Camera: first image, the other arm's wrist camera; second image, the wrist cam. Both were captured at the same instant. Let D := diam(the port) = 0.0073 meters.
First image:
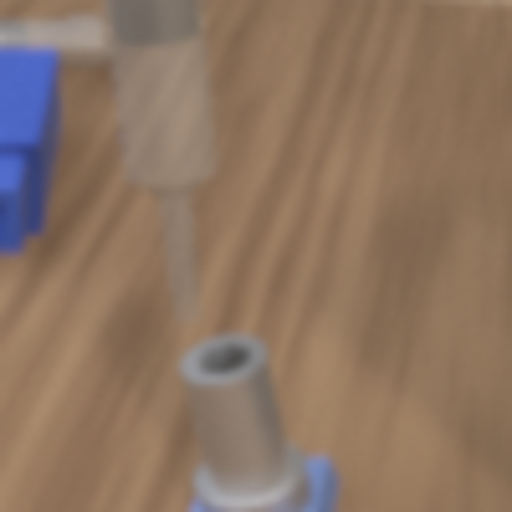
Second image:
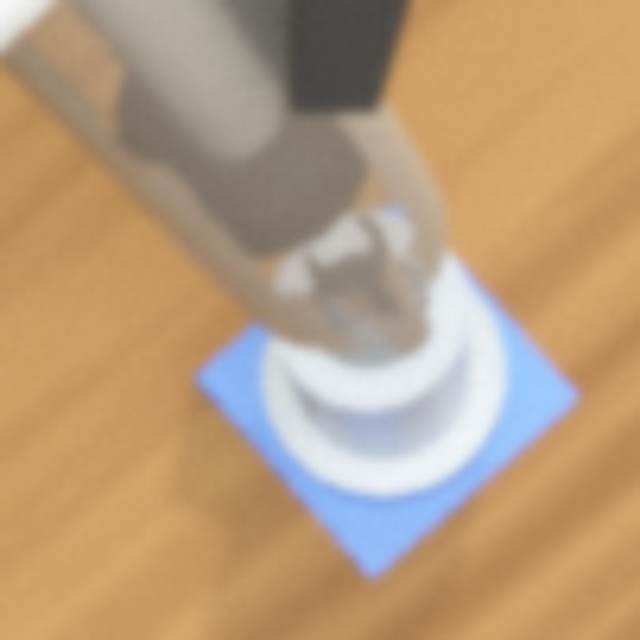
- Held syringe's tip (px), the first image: [187, 317]
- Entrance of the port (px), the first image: [223, 359]
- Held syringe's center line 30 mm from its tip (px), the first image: [164, 99]
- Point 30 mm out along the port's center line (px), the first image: [176, 156]
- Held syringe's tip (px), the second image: [403, 328]
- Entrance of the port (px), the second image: [368, 310]
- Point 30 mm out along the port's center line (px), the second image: [339, 179]
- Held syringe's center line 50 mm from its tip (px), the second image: [200, 68]
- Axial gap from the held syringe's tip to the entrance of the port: 6.8 mm
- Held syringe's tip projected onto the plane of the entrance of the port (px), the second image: [408, 352]
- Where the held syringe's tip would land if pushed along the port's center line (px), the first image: [198, 361]

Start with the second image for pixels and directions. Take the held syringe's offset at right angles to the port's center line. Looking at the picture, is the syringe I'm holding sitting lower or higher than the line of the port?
lower

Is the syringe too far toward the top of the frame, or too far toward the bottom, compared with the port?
Too far toward the bottom

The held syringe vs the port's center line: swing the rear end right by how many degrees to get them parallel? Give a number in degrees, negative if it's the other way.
8

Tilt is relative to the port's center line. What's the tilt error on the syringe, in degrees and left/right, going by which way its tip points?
8° right

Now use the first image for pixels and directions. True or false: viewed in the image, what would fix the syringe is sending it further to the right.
True

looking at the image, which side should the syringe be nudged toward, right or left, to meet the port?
right

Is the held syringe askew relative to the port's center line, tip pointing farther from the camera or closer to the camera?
Closer

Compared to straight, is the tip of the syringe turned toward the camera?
Yes
